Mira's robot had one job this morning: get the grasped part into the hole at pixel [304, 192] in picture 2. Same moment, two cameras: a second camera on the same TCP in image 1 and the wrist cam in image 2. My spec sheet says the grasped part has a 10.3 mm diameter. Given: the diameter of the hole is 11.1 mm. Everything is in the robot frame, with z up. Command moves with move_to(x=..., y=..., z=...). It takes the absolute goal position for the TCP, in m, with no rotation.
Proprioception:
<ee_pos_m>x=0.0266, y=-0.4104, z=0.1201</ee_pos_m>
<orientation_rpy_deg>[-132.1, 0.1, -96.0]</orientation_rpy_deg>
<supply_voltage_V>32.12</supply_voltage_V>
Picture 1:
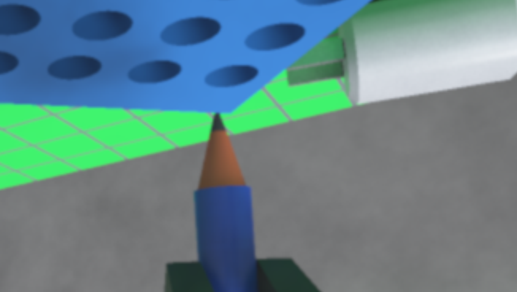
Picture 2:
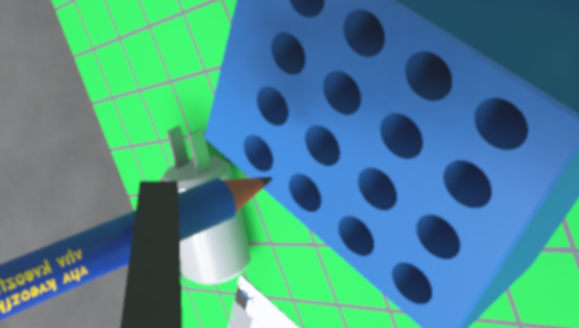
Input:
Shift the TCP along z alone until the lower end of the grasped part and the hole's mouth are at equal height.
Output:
move_to(x=0.0266, y=-0.4104, z=0.1049)
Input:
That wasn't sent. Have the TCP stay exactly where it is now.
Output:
move_to(x=0.0266, y=-0.4104, z=0.1201)
